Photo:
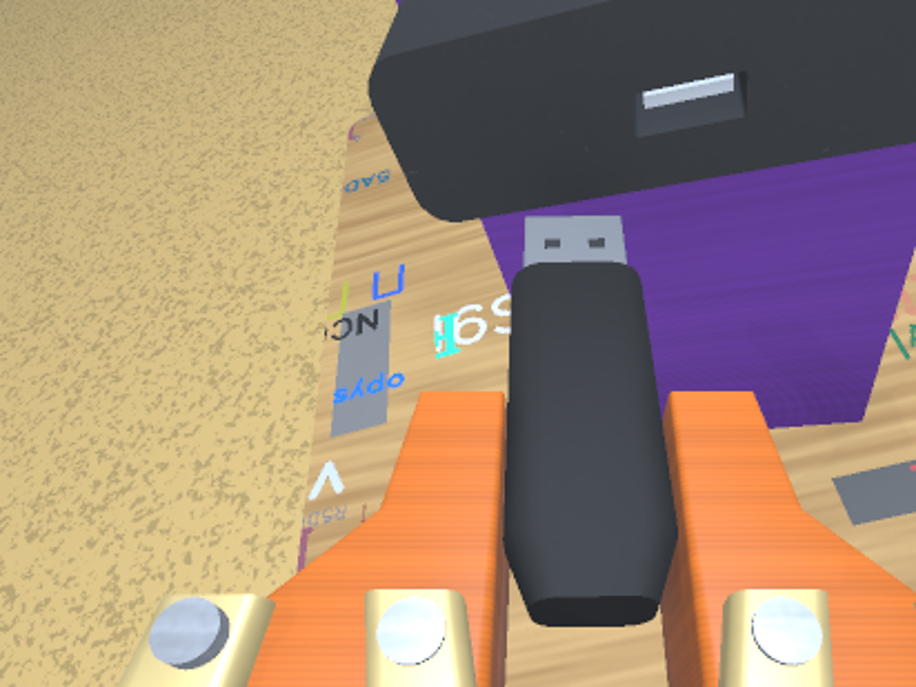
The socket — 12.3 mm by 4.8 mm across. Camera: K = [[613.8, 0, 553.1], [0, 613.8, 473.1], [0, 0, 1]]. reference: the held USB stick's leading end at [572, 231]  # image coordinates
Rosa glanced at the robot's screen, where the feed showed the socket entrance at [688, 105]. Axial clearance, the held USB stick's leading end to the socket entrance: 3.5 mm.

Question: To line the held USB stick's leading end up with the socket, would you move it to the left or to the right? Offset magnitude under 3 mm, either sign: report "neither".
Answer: Right
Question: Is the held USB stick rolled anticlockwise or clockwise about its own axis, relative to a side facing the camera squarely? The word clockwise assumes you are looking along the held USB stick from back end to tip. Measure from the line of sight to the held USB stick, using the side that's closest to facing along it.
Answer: Clockwise
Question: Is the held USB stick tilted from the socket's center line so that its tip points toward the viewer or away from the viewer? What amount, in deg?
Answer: Away, 2°
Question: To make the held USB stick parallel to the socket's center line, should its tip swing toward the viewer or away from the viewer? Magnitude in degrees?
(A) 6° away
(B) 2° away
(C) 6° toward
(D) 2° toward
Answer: D
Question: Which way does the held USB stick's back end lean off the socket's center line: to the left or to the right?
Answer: Right
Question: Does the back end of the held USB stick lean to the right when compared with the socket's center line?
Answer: Yes
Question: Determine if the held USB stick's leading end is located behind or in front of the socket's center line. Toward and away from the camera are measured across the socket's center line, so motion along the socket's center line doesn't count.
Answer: Behind
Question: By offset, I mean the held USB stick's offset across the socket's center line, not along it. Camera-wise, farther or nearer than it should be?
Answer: Farther
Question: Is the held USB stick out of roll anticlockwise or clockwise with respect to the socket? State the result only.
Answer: Clockwise
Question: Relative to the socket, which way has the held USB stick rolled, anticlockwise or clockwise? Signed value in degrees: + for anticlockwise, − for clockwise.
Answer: -14
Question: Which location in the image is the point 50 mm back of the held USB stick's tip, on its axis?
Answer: [593, 603]
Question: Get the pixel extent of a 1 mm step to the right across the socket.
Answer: 9.3
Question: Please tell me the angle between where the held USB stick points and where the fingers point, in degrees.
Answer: 3°
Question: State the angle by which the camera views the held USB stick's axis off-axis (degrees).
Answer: 35°
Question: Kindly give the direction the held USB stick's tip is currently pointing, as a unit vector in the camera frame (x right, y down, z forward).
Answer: [-0.02, -0.83, 0.56]
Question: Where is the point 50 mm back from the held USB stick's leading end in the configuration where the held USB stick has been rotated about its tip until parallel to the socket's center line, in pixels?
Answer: [542, 612]
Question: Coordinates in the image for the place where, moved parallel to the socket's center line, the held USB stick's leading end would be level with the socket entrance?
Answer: [573, 213]
